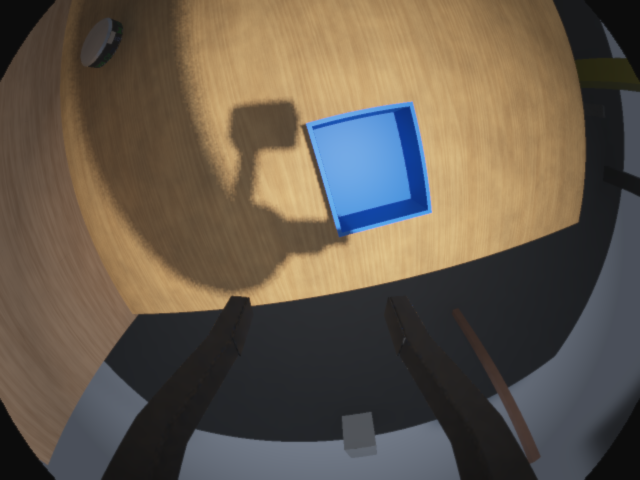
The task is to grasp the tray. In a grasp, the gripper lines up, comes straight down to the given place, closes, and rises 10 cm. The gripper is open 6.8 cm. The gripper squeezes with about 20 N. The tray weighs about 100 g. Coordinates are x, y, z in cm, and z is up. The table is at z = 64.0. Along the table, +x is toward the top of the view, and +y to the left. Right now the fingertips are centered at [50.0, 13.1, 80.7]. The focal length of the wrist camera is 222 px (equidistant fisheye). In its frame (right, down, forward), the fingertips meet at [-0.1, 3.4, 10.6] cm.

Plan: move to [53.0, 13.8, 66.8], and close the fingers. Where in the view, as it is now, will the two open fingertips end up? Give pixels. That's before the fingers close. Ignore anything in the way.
[279, 189] and [345, 189]

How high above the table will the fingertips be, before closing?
2.8 cm

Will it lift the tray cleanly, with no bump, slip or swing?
Yes.

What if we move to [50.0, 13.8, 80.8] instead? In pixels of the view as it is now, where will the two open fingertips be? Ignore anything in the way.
[239, 306] and [373, 307]

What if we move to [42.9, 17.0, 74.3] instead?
[242, 315] and [314, 318]

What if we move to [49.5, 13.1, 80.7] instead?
[253, 313] and [384, 313]

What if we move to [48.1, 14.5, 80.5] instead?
[236, 326] and [355, 329]
